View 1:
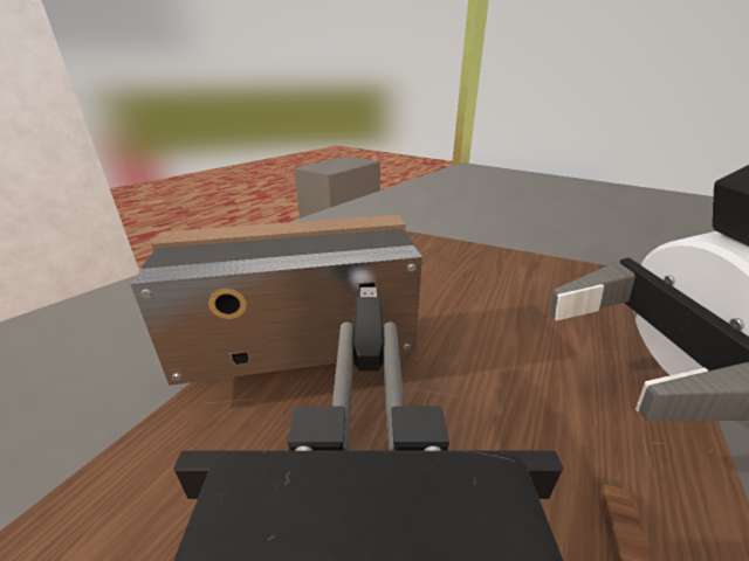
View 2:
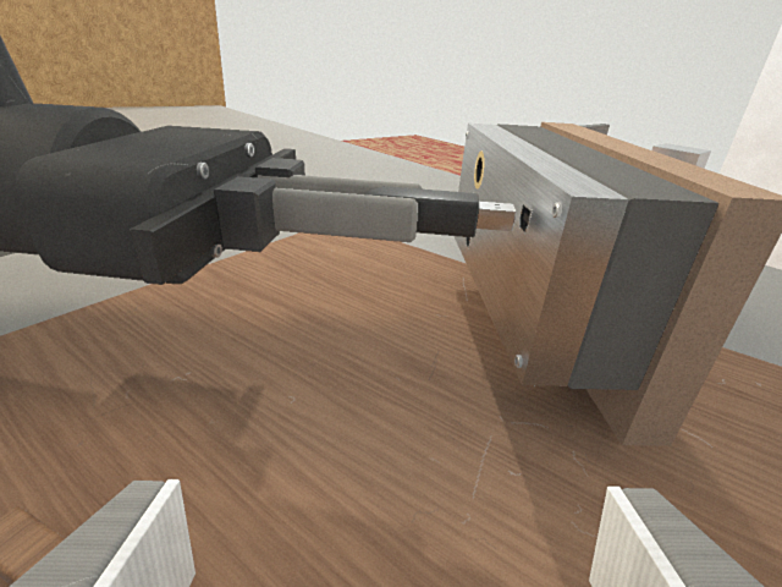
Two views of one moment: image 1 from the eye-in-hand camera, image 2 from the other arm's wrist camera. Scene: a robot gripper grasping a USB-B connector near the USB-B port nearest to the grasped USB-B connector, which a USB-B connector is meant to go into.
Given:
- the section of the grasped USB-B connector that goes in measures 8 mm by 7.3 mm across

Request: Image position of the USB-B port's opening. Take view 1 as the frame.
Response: (367, 289)
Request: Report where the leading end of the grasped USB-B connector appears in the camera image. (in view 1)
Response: (368, 293)
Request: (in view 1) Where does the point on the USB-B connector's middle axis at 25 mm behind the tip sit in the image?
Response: (368, 323)
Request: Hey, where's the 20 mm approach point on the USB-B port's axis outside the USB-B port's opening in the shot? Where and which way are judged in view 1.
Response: (374, 310)
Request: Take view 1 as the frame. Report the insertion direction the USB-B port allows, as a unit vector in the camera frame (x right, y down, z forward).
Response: [-0.18, -0.48, 0.86]
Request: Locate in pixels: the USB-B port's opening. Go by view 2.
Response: (524, 218)
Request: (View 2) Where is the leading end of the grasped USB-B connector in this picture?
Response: (513, 218)
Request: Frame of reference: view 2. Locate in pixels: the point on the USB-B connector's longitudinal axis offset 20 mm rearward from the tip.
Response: (452, 213)
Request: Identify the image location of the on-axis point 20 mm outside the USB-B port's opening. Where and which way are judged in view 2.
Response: (465, 215)
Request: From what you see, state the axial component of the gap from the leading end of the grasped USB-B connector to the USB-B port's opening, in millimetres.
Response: 3.9
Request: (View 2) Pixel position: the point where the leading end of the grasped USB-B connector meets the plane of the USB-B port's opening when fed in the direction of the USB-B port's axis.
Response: (524, 218)
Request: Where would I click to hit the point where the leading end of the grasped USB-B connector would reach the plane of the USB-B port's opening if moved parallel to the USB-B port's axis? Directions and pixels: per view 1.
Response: (367, 289)
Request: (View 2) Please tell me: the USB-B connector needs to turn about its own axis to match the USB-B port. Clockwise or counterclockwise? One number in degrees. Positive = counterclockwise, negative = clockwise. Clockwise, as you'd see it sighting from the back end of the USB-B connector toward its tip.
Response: 0
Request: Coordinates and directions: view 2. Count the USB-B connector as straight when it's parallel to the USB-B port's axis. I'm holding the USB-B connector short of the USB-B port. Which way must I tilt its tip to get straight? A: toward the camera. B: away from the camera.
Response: B
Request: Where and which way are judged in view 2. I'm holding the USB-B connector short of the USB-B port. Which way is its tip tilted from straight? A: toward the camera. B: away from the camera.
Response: A
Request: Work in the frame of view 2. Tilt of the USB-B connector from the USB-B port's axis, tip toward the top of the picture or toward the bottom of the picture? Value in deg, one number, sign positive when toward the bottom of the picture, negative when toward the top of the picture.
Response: +2
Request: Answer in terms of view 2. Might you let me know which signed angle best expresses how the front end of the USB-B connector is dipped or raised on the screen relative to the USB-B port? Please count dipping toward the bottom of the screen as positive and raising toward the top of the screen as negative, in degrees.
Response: +2°
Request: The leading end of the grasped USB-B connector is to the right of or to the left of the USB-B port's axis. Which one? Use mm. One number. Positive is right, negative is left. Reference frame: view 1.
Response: 0.0
